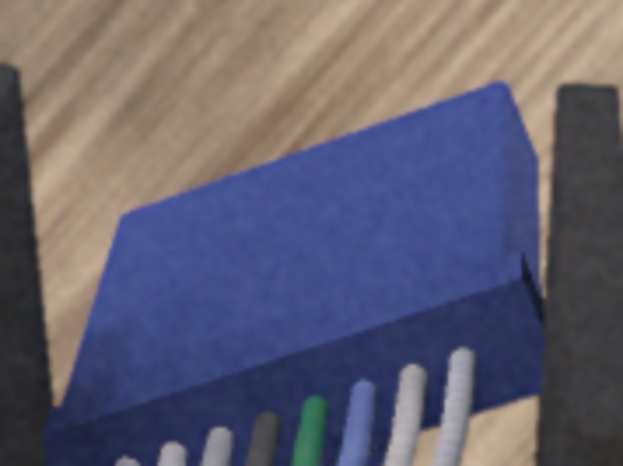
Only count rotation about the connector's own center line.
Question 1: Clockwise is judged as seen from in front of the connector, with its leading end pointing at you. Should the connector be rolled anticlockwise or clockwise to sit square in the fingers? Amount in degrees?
Anticlockwise, 23°
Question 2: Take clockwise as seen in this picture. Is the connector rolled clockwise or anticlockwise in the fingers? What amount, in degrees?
Anticlockwise, 23°
